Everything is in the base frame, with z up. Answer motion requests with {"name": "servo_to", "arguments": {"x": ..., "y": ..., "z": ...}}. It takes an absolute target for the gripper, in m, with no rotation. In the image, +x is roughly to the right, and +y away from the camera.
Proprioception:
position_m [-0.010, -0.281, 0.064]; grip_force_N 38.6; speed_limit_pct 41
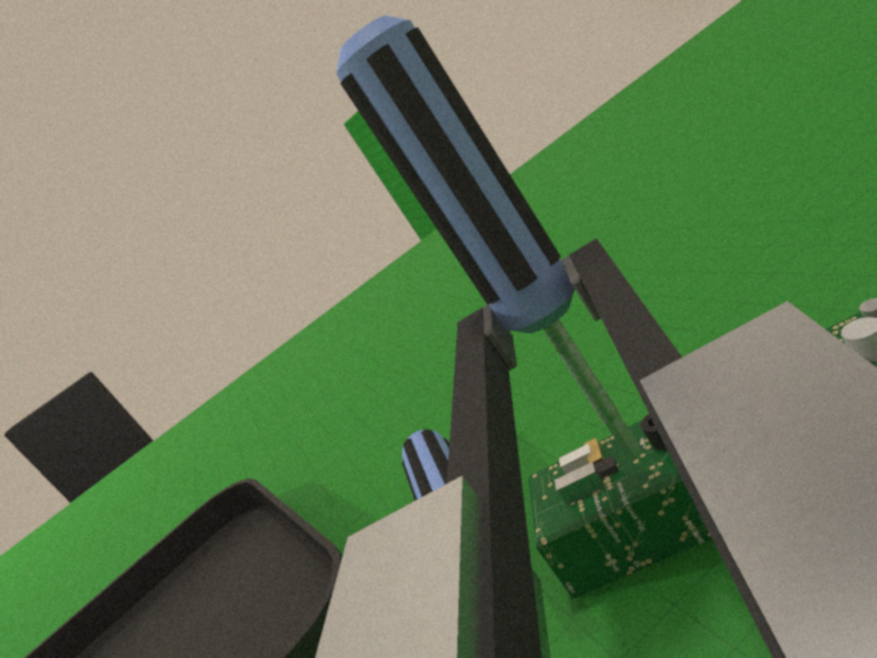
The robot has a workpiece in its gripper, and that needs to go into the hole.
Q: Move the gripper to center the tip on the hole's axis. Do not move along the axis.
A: {"name": "servo_to", "arguments": {"x": -0.003, "y": -0.272, "z": 0.064}}

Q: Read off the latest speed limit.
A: 41%
